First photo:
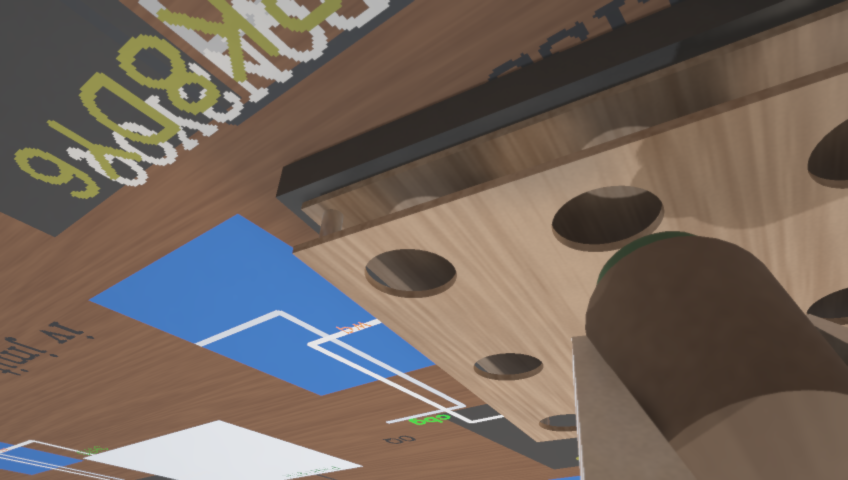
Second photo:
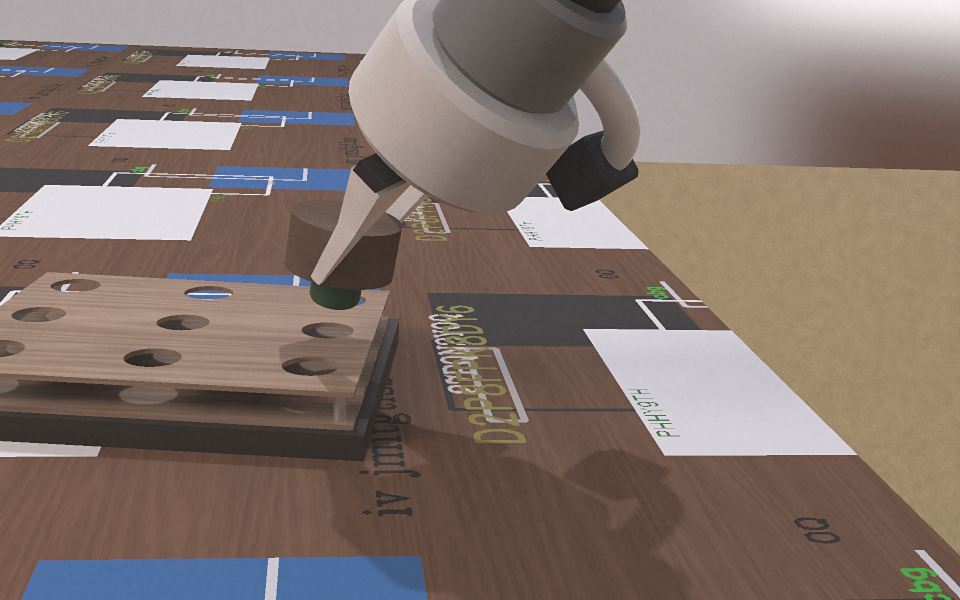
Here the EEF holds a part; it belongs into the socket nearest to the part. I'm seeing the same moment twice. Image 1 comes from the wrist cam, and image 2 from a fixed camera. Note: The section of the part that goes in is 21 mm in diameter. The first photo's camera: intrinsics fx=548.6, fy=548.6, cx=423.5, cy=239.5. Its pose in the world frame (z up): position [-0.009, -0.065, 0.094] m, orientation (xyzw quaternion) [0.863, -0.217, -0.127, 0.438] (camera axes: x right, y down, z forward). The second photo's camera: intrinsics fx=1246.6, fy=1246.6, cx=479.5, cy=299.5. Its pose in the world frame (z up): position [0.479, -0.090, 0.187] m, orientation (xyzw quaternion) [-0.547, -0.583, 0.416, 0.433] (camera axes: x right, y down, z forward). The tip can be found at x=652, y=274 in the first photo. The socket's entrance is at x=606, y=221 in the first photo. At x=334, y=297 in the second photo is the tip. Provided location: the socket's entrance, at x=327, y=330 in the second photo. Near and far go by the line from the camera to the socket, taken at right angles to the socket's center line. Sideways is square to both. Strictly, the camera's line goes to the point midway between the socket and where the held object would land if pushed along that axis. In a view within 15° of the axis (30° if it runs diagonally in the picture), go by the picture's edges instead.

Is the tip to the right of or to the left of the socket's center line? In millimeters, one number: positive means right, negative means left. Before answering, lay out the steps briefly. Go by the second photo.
Tip at x=334, y=297, socket at x=327, y=330
Gap along the axis ≈ 16.4 mm
Pushed straight in, it lands at x=333, y=335
Its miss has a component of 6.3 px right
Scale that way ≈ 2.4 px/mm
Offset = 6.3 / 2.4 = 2.6 mm
=> 2.6
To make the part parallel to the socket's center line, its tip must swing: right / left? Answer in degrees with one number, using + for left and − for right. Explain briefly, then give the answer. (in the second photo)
Tip at x=334, y=297
10 mm back along its center line: x=337, y=276
If it were straight, that would be at x=334, y=274
The difference has a component of 3.0 px right
At about 2.45 px/mm, that's 3.0 / 2.45 = 1.2 mm
Its back end leans asin(1.2 / 10) = 7° that way, so its tip points left
=> -7
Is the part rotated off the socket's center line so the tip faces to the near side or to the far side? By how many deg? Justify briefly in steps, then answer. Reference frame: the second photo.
If it were straight, the part would be seen about 74° from end-on
It's seen about 60° from end-on
Its back end leans 74 - 60 = 14° to the near side, so its tip points to the far side
=> Far side, 14 degrees
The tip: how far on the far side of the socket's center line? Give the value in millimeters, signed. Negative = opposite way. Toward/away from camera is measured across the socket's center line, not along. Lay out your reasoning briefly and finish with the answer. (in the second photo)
The second photo: tip at x=334, y=297, socket at x=327, y=330
The first photo: tip at x=652, y=274, socket at x=606, y=221
Let g be the gap along the axis, d the offset away from the second photo's camera, and s the offset to the right in the second photo
s ≈ 2.6 mm
In the second photo it looks 13.6 mm out along the axis: 0.95 g + 0.31 d = 13.6
In the first photo it looks 5.8 mm across the axis (right is positive): -0.97 d - 0.26 s = 5.8
Solving: g = 16.5 mm, d = -6.7 mm
=> -6.7
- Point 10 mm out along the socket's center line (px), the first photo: x=615, y=262
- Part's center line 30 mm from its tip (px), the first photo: x=741, y=428
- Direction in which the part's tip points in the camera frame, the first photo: [-0.08, -0.65, 0.76]
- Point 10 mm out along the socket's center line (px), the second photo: x=328, y=307
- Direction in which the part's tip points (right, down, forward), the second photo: [-0.19, 0.86, 0.48]
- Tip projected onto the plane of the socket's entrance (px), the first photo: x=634, y=202
